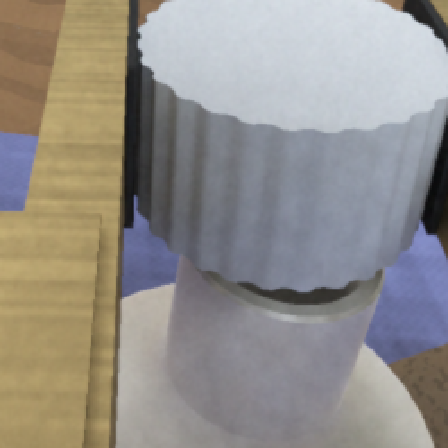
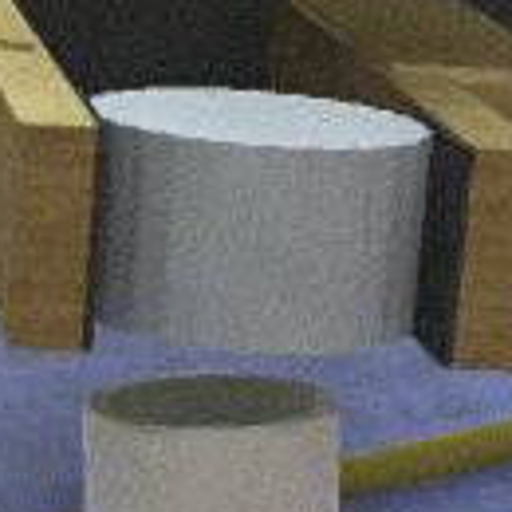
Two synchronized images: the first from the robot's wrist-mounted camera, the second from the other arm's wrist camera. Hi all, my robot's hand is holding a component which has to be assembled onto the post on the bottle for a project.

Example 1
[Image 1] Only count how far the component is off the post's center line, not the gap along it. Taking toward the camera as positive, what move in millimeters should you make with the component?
-1 mm
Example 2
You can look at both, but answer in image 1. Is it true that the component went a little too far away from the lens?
No
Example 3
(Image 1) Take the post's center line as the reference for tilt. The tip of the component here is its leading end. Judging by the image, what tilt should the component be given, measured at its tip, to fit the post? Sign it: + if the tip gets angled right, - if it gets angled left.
-5°
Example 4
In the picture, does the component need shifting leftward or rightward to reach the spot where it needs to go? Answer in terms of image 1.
It needs shifting rightward.
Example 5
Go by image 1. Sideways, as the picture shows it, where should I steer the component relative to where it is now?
Further right
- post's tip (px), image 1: x=284, y=243
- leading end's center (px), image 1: x=273, y=189
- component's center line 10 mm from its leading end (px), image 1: x=286, y=91
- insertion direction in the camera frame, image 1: [-0.11, 0.85, 0.51]
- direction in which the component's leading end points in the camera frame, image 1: [-0.02, 0.86, 0.52]
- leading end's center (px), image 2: x=241, y=314
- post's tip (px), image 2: x=210, y=400
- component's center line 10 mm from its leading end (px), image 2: x=253, y=177
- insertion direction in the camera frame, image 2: [0.01, 0.96, 0.28]
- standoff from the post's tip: 6 mm
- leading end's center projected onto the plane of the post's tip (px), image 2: x=241, y=398
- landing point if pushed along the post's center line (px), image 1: x=260, y=243
